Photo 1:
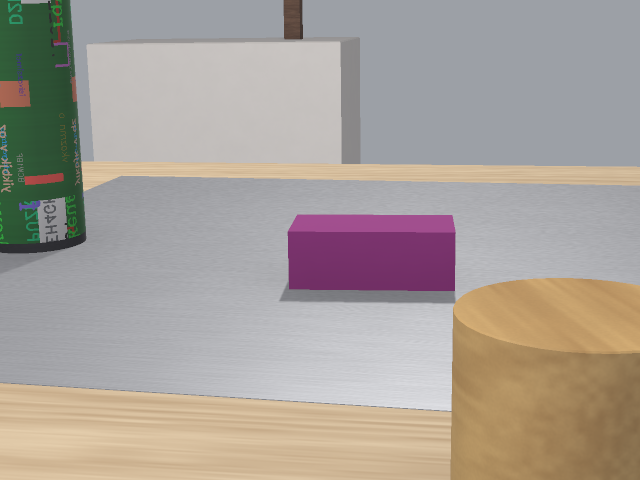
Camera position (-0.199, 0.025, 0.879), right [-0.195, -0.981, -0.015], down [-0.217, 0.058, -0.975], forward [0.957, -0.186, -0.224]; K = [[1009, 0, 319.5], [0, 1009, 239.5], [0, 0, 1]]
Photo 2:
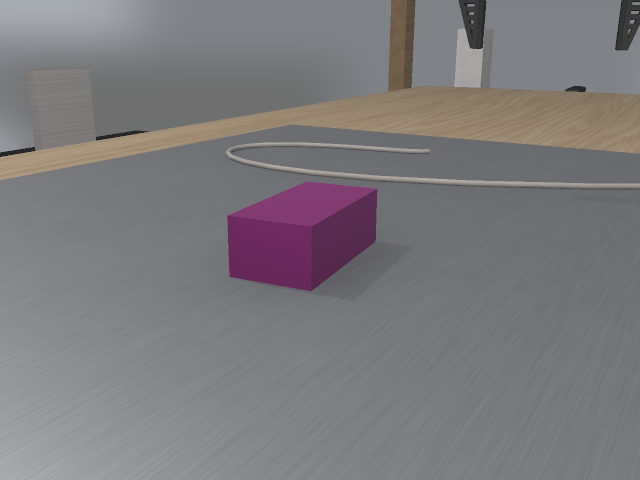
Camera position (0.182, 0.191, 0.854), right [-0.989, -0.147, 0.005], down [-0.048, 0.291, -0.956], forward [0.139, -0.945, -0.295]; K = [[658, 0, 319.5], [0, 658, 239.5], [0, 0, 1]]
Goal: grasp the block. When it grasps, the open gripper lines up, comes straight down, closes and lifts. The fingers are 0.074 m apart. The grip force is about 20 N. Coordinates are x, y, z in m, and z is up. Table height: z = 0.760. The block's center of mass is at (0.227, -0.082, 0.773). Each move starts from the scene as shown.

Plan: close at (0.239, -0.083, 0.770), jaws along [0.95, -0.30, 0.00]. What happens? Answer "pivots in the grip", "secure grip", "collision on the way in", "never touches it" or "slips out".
secure grip

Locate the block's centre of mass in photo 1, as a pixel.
(372, 251)

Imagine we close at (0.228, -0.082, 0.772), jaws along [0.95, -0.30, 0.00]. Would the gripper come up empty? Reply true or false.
false

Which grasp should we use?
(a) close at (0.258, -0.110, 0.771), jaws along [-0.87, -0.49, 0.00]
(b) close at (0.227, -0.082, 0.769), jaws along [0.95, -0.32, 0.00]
(b)

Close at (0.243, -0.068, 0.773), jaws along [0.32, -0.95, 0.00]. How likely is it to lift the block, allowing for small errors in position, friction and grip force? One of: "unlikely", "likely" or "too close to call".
unlikely

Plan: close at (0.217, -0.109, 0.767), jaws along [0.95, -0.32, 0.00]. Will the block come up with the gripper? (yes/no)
yes

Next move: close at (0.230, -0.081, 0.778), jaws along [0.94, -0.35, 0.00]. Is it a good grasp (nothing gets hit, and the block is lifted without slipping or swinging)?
Yes.

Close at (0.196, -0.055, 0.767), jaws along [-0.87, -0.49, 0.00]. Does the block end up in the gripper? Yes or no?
No

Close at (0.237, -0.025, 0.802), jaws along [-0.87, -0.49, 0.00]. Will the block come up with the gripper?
No.

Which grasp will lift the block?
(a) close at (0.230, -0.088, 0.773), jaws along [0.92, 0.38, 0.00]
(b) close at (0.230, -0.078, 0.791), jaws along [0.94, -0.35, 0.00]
(a)
